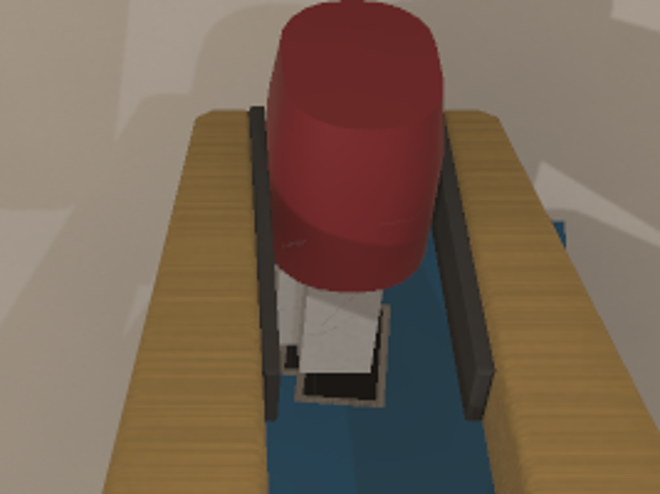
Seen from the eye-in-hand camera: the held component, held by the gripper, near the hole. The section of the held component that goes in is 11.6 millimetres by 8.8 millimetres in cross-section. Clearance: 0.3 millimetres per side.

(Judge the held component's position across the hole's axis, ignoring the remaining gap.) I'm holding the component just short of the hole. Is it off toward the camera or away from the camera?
It's off toward the camera.

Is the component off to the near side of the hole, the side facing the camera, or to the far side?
near

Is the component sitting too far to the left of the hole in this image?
Yes

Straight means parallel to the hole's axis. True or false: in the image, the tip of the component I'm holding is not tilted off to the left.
False

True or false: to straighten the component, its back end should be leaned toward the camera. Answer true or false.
false

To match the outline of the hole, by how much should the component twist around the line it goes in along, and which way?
Clockwise, 9°.
